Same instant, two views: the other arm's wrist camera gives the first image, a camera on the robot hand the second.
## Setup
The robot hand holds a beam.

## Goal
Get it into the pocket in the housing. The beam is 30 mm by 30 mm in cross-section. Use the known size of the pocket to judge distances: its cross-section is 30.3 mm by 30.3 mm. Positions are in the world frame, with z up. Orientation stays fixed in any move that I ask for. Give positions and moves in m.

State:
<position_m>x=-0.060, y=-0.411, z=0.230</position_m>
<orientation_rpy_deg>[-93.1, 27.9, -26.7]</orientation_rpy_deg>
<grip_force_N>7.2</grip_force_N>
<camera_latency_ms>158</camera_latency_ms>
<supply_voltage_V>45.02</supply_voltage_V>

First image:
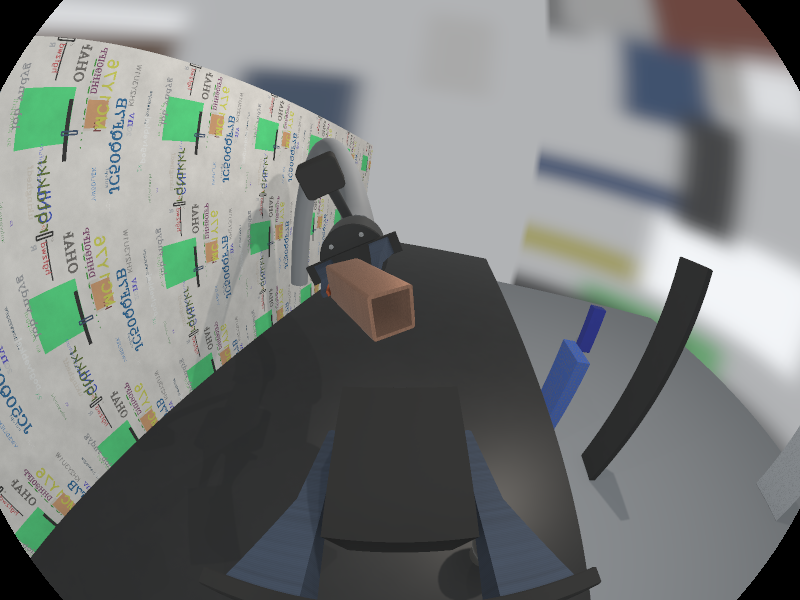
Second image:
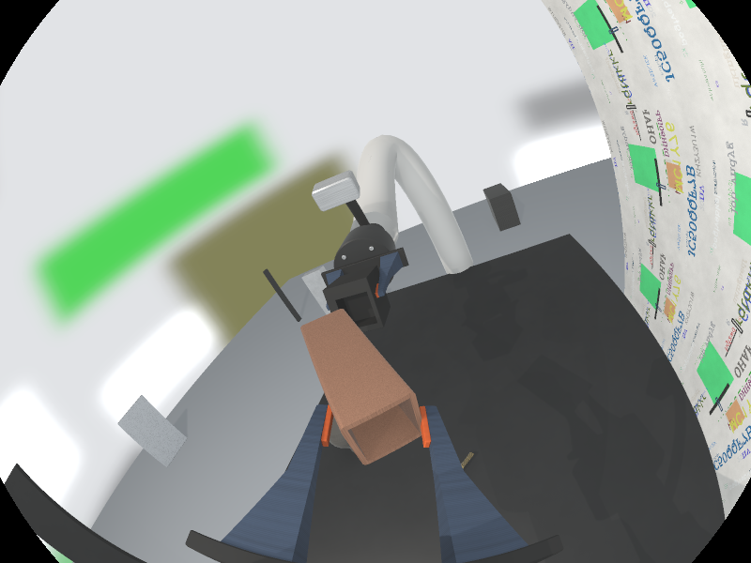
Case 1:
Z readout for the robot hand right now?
0.230 m
